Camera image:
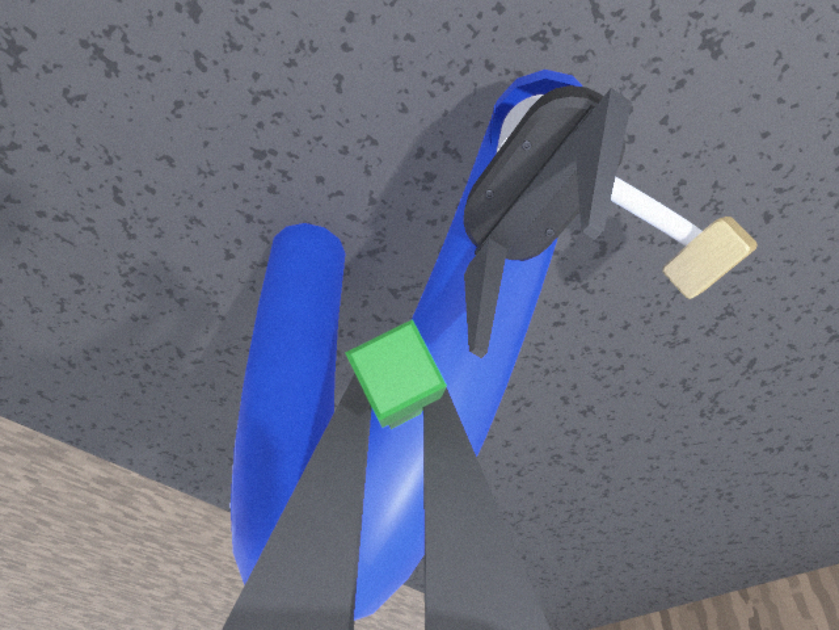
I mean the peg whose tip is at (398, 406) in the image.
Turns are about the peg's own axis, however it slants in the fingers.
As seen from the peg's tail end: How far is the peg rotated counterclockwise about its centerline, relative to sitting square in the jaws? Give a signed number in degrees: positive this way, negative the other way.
28
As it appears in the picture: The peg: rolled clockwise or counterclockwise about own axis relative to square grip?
Counterclockwise
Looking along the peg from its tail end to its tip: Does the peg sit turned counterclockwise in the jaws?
Yes
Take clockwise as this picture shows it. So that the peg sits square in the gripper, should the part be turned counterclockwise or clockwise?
Clockwise
